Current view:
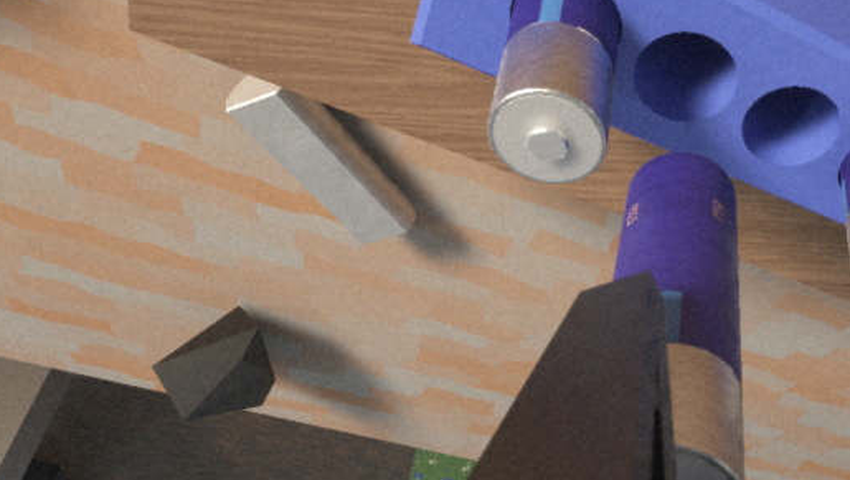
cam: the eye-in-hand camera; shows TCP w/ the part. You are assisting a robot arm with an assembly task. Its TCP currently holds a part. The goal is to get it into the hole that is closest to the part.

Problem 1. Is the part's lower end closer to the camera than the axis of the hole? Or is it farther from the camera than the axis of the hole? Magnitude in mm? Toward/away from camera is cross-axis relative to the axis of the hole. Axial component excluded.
farther, 2.4 mm
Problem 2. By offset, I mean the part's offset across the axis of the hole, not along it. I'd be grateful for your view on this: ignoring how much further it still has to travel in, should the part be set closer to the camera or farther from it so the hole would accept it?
closer
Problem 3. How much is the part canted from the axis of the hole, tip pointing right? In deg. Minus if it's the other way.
1
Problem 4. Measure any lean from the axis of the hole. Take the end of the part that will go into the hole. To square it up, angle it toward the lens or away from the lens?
Toward the lens
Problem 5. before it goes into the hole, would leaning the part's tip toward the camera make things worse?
no
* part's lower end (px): (681, 201)
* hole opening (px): (685, 79)
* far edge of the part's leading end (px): (680, 248)
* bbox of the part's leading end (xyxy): [627, 151, 736, 248]
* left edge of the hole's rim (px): (633, 77)
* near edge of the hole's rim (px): (686, 31)
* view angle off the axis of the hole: 37°
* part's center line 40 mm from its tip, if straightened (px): (676, 406)
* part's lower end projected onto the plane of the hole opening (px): (684, 90)
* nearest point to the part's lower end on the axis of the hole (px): (682, 191)
